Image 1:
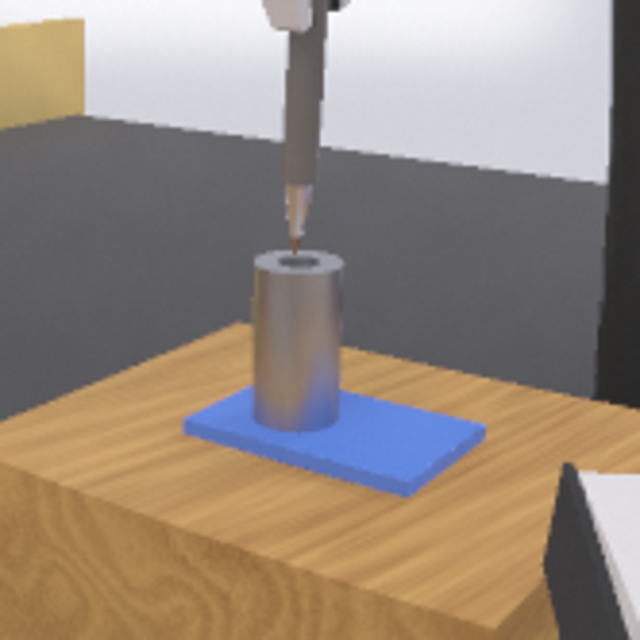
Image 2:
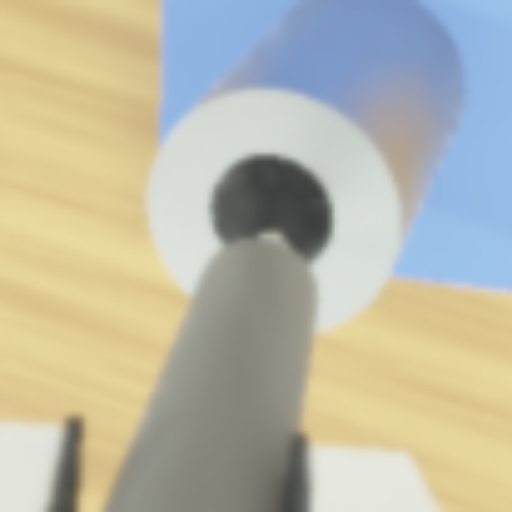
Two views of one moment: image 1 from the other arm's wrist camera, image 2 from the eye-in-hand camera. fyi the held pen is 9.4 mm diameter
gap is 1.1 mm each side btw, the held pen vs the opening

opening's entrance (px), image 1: (299, 261)
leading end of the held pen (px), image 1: (294, 253)
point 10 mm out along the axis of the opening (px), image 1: (299, 224)
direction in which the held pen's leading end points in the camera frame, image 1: [-0.04, 0.92, 0.40]
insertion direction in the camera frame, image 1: [-0.01, 0.98, 0.18]
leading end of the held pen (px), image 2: (275, 234)
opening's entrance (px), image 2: (271, 214)
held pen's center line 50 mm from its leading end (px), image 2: (223, 422)
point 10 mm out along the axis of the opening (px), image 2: (243, 255)
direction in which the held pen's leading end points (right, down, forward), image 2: [0.13, -0.10, 0.99]
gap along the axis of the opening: 2.4 mm
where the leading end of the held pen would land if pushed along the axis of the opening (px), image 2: (281, 225)
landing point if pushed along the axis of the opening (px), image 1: (294, 262)
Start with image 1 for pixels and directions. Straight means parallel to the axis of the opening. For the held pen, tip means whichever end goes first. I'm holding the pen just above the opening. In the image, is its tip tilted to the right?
No
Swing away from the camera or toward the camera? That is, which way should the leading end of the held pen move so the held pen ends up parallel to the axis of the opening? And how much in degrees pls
toward, 13°
